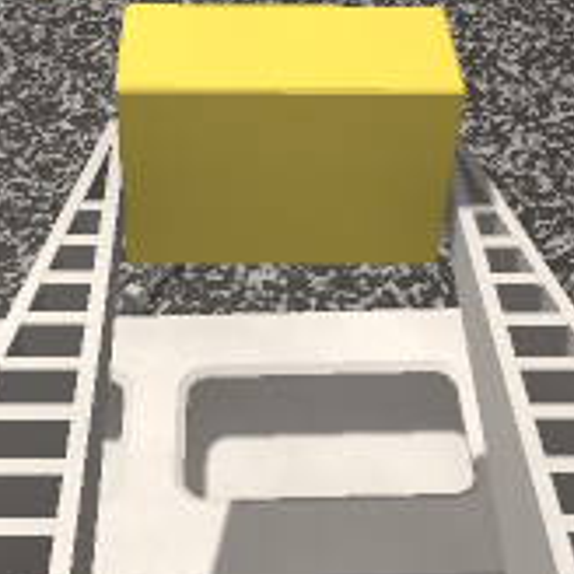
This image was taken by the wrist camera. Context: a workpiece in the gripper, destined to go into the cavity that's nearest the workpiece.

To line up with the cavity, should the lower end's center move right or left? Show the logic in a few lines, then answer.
Lower end at [279, 218], cavity at [326, 427]
Gap along the axis ≈ 59.0 mm
Pushed straight in, it lands at [279, 438]
Its miss has a component of 45.9 px left
Scale that way ≈ 5.04 px/mm
Offset = 45.9 / 5.04 = 9.1 mm
So: Right

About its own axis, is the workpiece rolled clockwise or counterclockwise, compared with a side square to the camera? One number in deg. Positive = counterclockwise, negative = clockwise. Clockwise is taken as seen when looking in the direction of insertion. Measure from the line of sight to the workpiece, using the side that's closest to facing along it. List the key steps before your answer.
Across its lower end, its midline runs from [134, 218] to [423, 219]
Square to the camera, that would run from [135, 211] to [424, 226]
So it's rolled about 4° counterclockwise
So: +4
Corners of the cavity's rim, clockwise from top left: [186, 372], [455, 365], [479, 488], [182, 495]
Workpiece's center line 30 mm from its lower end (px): [287, 68]
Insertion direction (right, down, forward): [0.01, 0.76, 0.65]
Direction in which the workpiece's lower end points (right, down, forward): [-0.03, 0.76, 0.65]
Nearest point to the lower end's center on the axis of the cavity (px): [335, 208]
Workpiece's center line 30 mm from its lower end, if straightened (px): [279, 68]
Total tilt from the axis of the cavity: 2°
